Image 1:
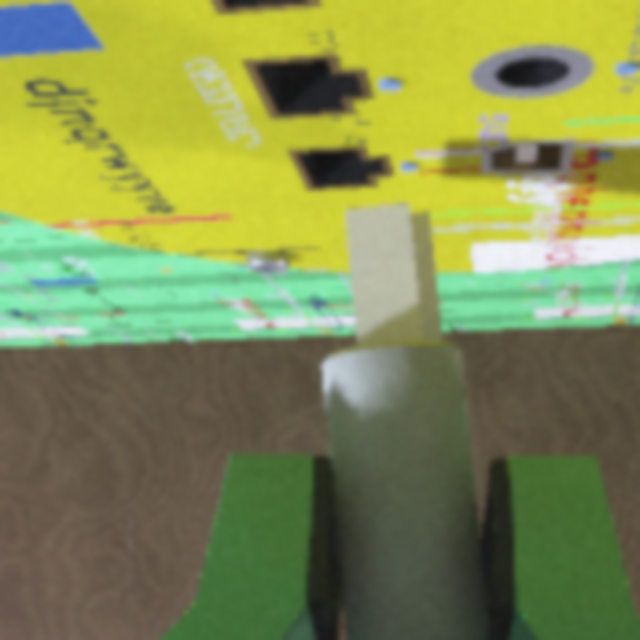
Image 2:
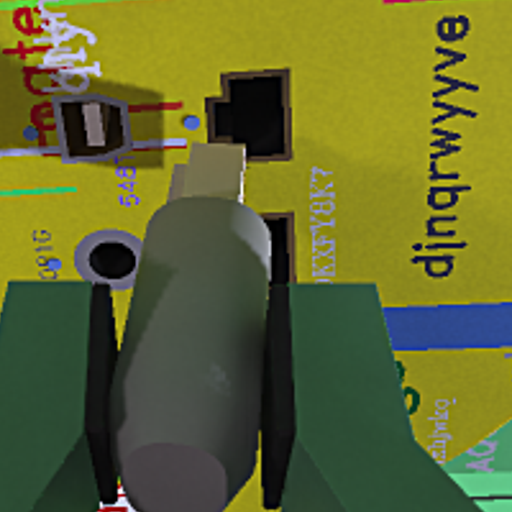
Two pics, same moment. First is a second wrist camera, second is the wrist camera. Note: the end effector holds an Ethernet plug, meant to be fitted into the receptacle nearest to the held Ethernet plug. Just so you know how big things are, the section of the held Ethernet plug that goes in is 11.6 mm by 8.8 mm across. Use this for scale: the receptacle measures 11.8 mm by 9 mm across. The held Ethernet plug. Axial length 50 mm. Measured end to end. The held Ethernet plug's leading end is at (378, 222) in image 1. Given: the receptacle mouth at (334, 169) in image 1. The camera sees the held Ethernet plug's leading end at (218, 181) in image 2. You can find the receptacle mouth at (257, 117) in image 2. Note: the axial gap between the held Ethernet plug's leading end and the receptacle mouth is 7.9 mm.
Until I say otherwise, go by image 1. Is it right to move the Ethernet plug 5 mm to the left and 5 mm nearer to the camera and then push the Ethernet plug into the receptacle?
Not yet. That move goes the wrong way. Swing the Ethernet plug's tail end 5° to the left, pivoting on its tip. Roll it 4° anticlockwise, as seen from its tail end. Move the Ethernet plug 5 mm to the left and 5 mm further from the camera. Then guide it straight in.

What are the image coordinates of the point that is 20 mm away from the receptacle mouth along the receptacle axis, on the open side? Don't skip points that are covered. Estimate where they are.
(335, 341)

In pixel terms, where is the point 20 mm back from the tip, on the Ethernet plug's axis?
(395, 404)

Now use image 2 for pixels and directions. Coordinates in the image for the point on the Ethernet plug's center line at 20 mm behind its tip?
(204, 280)

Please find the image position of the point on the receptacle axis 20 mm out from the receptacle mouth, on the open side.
(263, 205)

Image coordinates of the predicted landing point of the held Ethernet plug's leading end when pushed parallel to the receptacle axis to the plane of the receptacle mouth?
(217, 148)

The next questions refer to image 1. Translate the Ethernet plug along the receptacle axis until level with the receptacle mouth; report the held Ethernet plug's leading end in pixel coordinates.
(377, 152)
